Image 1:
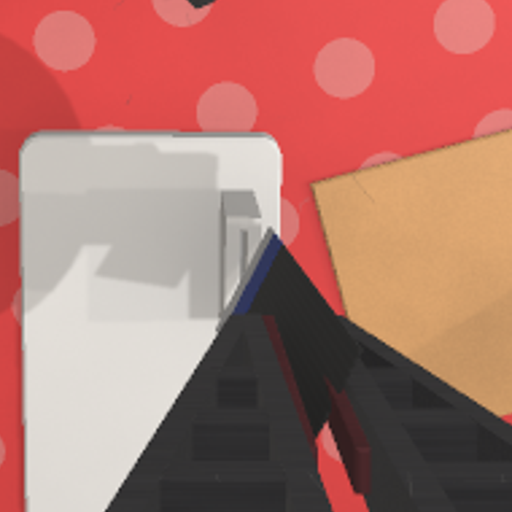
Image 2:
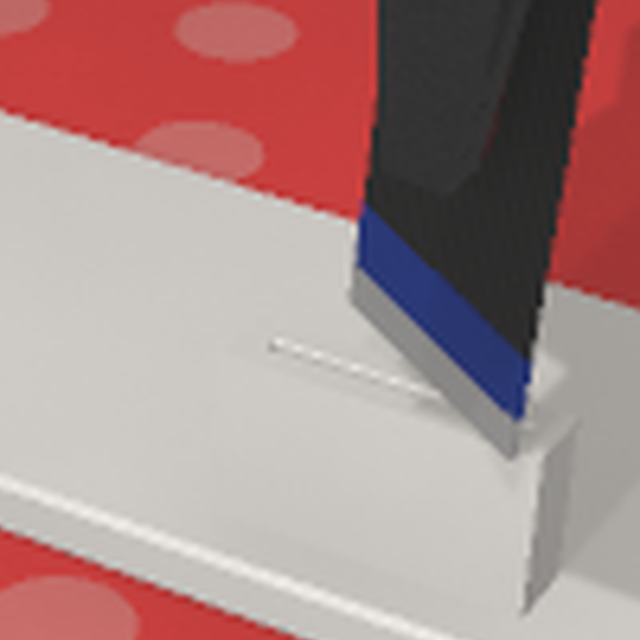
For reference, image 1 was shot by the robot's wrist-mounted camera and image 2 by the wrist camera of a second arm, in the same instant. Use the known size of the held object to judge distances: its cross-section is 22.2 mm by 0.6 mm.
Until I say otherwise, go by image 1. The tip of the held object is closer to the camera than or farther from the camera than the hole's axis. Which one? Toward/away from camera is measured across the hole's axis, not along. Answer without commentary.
closer
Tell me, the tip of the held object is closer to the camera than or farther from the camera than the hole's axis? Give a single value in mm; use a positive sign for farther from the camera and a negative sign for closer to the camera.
-2.7
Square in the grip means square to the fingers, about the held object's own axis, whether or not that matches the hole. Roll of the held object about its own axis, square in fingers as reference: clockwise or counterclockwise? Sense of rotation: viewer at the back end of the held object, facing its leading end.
clockwise
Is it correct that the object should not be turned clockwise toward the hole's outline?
Yes
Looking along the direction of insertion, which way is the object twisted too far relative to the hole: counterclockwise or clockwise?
clockwise
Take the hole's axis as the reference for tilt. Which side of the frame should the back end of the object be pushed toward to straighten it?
Left
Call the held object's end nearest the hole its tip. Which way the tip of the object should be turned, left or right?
It should be turned to the right.
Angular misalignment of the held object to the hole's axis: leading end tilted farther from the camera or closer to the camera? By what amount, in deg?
farther, 4°
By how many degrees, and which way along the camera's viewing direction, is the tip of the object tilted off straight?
4° away from the camera
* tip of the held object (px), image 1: (243, 278)
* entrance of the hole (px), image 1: (242, 287)
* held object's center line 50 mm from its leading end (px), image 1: (318, 418)
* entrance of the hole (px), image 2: (397, 385)
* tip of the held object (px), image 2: (430, 378)
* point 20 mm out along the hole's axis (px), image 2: (418, 163)
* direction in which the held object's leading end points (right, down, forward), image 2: [-0.04, 0.70, 0.72]
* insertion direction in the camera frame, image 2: [-0.02, 0.79, 0.62]
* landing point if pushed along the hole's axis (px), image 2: (428, 395)
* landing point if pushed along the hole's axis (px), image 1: (242, 274)
